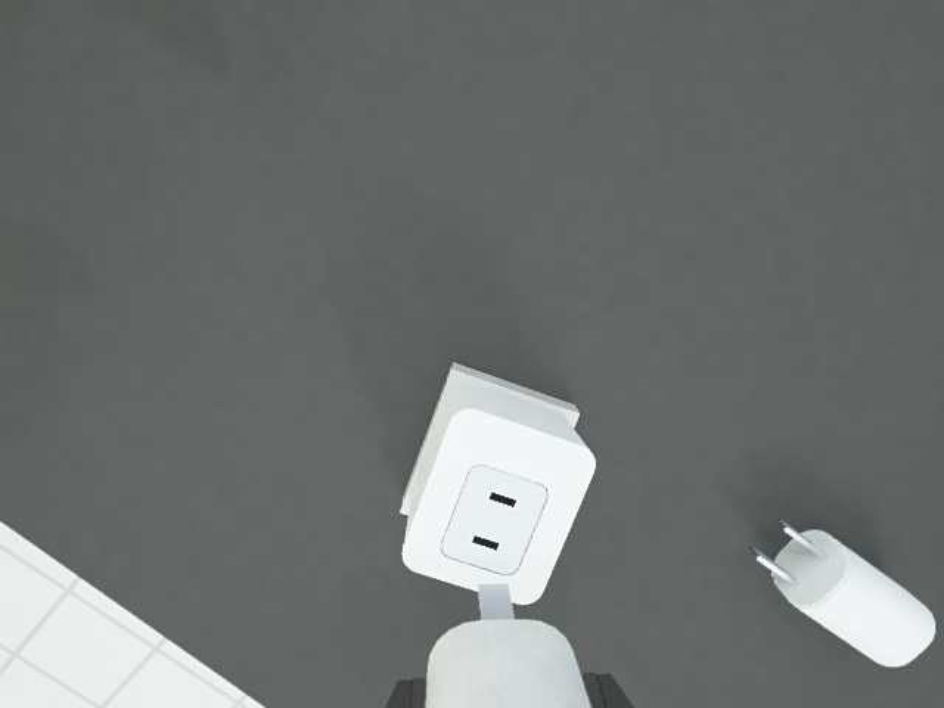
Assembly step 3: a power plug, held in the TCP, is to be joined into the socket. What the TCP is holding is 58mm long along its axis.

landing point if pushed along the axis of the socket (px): (485, 548)

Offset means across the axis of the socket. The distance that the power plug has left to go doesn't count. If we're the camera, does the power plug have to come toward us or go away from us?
toward us

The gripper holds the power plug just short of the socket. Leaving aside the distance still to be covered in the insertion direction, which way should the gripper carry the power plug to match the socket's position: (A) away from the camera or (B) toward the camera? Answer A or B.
B

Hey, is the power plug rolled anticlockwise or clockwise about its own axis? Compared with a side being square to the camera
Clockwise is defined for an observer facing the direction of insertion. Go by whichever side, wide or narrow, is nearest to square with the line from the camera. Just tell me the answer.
clockwise
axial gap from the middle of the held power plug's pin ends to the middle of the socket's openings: 27 mm
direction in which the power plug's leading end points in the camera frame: [-0.03, -0.18, 0.98]
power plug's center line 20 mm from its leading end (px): (501, 684)

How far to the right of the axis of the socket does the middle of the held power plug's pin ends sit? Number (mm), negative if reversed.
-3
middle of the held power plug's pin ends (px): (493, 613)

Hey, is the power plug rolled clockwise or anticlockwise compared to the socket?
anticlockwise
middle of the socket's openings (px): (494, 521)
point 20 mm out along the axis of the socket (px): (501, 563)
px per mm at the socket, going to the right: 3.9
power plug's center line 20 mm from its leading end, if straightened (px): (501, 684)
